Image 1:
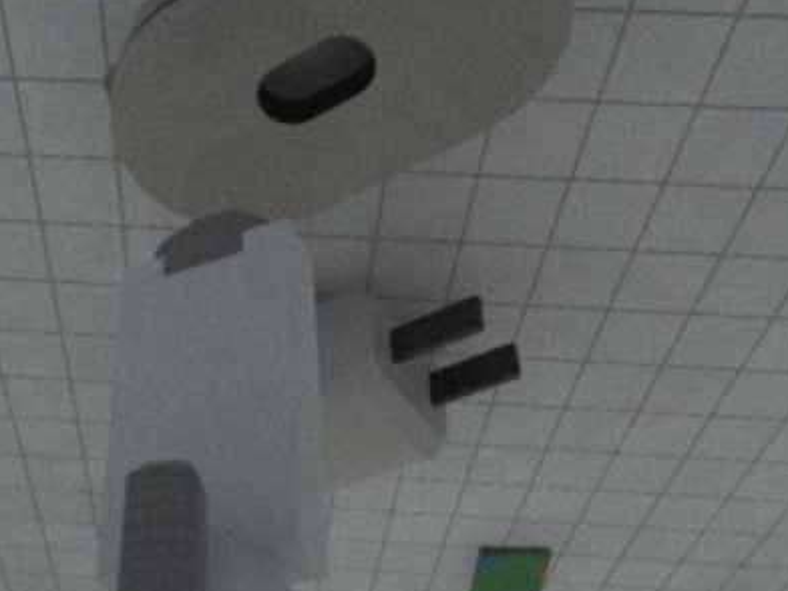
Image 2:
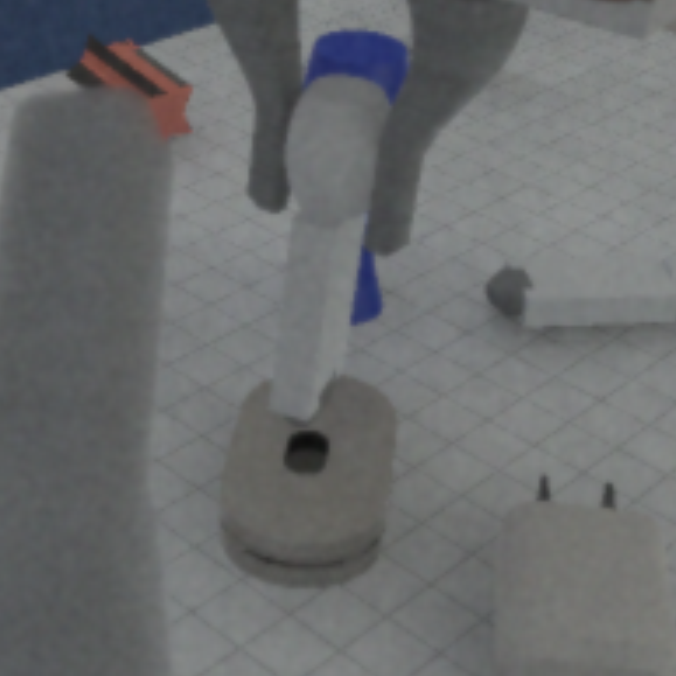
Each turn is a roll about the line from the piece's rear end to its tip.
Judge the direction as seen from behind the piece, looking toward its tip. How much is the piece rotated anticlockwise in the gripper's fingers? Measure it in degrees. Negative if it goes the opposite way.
13
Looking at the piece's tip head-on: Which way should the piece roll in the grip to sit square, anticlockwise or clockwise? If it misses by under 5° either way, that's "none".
Anticlockwise
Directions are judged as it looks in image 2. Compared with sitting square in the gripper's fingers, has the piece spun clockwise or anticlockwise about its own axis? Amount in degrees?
Anticlockwise, 13°
